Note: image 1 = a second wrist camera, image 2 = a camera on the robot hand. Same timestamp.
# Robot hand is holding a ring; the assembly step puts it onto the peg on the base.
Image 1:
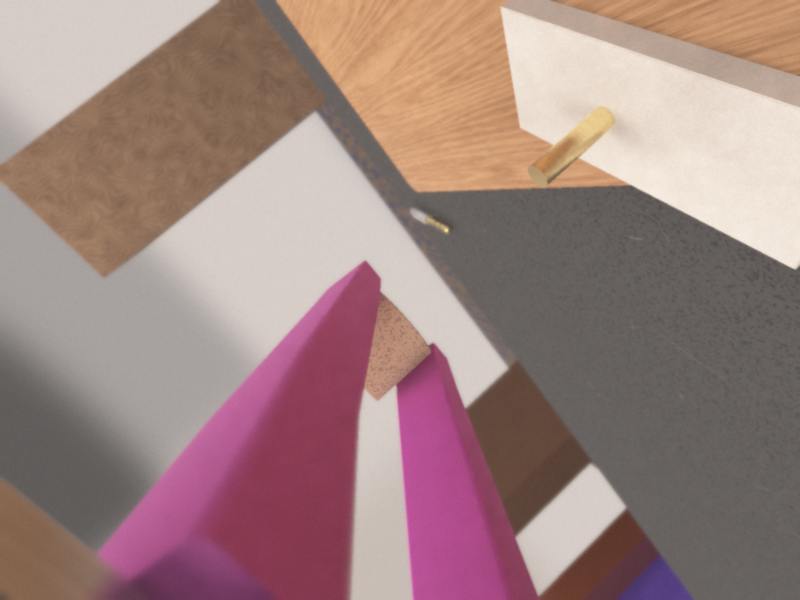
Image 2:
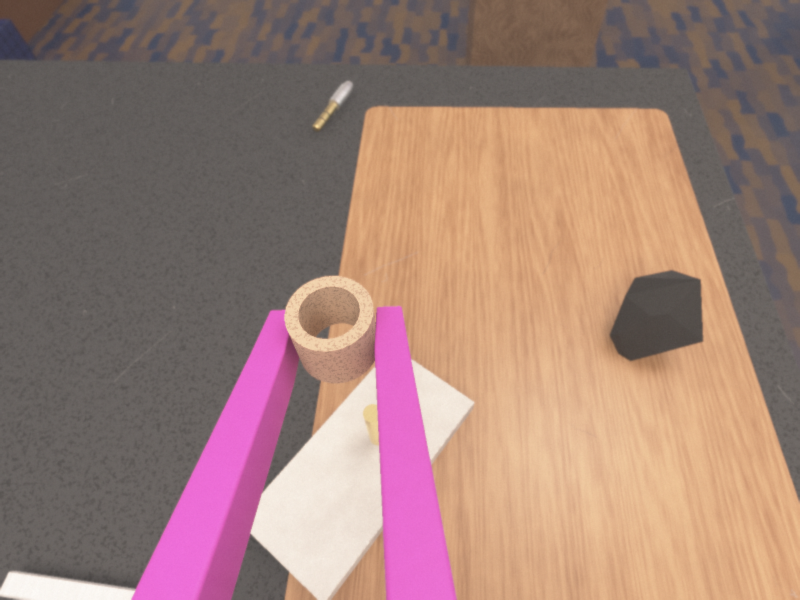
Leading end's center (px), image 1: (402, 320)
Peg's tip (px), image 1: (537, 176)
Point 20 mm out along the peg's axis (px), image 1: (491, 217)
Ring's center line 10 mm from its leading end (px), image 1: (378, 342)
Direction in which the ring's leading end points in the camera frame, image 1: [0.75, -0.66, 0.12]
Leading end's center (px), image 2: (339, 347)
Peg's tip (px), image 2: (372, 413)
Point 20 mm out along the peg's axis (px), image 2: (368, 394)
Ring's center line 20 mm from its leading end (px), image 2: (329, 314)
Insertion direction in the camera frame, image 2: [0.04, 0.55, 0.83]
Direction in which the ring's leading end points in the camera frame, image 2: [0.04, 0.55, 0.83]
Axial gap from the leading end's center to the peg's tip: 62 mm
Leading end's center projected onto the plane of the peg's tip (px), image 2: (359, 416)
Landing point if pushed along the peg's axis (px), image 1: (549, 190)

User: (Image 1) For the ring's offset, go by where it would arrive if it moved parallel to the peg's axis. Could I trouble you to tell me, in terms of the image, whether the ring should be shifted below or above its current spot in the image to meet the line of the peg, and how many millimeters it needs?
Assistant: Above, 6 mm

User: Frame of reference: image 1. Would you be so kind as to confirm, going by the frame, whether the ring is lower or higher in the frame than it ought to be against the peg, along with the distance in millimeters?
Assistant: Lower, 6 mm
